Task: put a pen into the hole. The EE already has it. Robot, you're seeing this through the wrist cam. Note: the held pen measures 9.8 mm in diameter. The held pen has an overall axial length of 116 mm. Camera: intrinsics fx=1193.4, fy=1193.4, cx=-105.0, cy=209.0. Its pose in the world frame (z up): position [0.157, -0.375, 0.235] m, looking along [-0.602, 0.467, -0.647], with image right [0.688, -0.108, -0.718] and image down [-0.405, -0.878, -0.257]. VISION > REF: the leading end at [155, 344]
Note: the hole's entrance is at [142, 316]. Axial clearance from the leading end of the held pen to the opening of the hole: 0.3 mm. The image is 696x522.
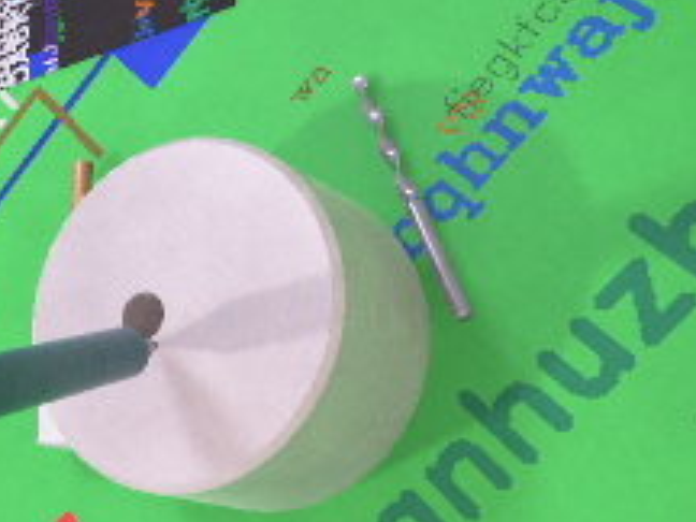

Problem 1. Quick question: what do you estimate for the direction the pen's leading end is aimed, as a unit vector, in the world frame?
[-0.12, 0.33, -0.94]

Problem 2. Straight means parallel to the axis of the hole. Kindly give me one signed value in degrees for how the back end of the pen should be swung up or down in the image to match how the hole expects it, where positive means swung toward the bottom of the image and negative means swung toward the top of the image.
-11°

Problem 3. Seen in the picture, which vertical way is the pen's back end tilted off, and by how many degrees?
Down, 11°

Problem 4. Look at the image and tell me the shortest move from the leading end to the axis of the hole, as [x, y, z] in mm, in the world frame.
[-1.7, 6.9, 0.0]

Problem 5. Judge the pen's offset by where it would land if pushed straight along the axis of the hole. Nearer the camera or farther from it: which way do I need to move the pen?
Farther from it.

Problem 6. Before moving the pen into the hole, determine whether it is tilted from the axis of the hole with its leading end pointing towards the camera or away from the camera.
Away

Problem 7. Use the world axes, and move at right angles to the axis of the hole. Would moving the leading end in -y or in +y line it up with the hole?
+y

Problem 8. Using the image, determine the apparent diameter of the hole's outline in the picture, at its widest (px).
50 px

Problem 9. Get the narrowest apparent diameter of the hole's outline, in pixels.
41 px

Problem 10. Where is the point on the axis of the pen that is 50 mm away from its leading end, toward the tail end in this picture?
[43, 373]

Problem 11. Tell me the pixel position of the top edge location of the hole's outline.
[150, 292]

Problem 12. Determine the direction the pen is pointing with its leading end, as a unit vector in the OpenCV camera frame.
[0.55, 0.00, 0.83]

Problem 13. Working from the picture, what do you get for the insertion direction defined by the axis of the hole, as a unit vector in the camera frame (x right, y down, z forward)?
[0.72, 0.26, 0.65]

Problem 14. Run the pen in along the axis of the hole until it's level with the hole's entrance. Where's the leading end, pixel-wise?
[156, 344]
